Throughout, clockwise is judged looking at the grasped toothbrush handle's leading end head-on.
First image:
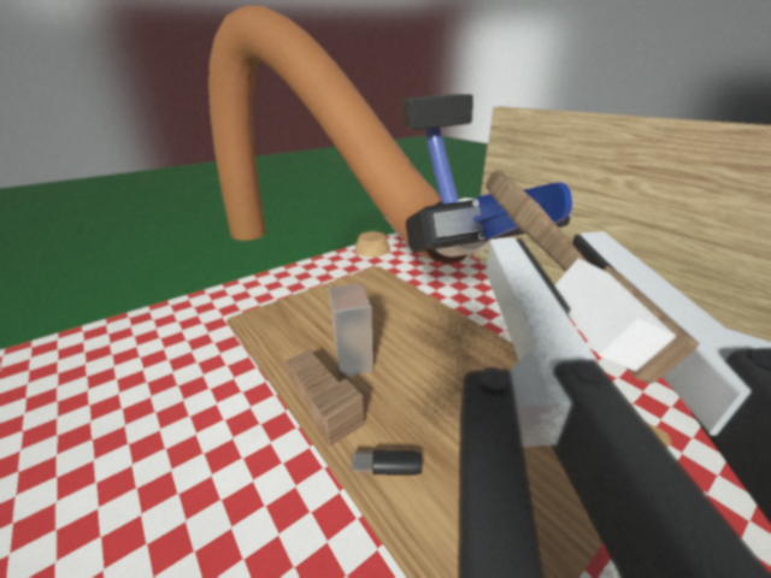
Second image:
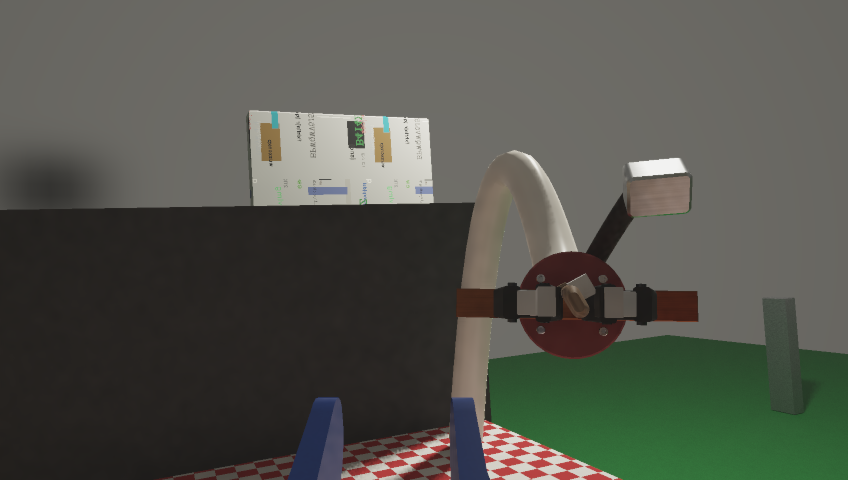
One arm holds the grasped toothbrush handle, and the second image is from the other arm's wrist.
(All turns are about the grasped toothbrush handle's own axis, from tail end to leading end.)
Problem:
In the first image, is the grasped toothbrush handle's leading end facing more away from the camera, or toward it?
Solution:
Away

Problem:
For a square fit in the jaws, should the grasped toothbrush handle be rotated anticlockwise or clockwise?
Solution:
Clockwise

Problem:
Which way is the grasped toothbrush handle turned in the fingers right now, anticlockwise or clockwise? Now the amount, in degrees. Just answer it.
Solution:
Anticlockwise, 30°
